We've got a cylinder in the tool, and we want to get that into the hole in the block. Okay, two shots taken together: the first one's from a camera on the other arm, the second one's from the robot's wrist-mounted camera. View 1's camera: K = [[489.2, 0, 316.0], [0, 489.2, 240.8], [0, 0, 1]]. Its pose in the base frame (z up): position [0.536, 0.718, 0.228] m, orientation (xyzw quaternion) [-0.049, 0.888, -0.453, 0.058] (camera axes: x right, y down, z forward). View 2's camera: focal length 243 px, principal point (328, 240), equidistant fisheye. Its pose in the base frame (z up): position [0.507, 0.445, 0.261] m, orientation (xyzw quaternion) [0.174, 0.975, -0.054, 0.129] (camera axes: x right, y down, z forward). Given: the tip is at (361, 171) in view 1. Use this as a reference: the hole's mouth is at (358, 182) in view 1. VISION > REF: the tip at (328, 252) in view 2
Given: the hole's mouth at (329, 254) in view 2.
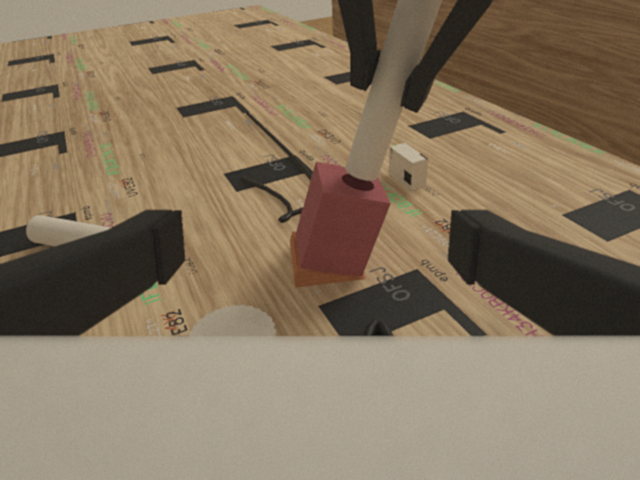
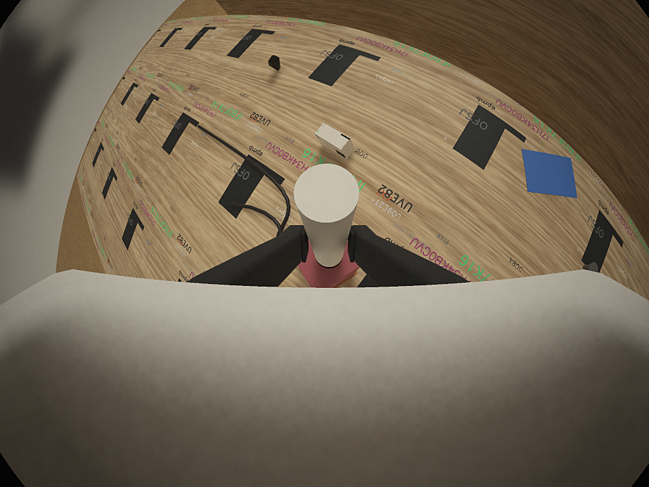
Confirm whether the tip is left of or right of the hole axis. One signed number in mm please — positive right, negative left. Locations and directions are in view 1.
0.0

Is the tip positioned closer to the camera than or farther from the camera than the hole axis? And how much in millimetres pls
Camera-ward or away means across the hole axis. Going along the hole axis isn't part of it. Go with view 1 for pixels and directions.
0.0 mm

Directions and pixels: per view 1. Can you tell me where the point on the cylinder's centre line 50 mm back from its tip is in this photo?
(385, 100)

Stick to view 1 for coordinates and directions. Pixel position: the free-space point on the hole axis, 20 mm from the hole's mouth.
(367, 155)

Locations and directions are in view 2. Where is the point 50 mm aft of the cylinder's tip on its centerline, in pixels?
(328, 237)

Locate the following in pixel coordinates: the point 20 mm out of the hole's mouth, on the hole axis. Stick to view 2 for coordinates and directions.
(328, 249)

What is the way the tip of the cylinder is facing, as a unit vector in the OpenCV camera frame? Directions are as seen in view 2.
[0.01, 0.23, 0.97]

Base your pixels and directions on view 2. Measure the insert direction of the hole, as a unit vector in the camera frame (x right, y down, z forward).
[0.01, 0.24, 0.97]

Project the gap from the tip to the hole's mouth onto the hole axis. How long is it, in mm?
7.8 mm

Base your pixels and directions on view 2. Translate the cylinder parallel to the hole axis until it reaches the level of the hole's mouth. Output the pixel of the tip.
(329, 254)

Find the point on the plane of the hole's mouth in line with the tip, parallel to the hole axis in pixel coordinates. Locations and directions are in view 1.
(358, 182)
